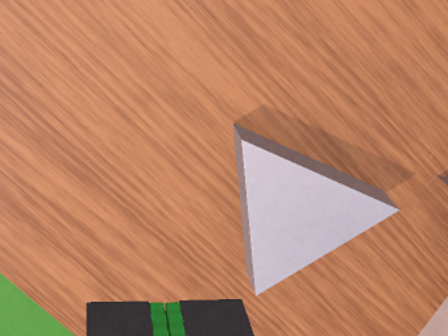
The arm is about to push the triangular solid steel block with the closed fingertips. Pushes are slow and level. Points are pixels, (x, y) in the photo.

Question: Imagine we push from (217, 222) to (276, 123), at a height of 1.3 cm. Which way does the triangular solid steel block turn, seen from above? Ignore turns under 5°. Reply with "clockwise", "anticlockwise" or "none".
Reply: clockwise
